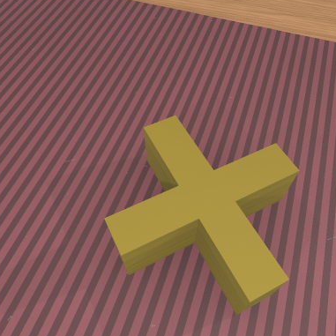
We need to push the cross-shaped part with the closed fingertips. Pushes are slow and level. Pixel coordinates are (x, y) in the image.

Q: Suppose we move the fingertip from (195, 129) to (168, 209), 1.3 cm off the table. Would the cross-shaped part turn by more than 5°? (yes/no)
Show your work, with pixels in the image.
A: In the image, it goes mostly down.
The center of mass is at (203, 207).
The push's line passes left of the center of mass.
Pushing down, left of the center of mass, turns it counterclockwise.
Answer: yes
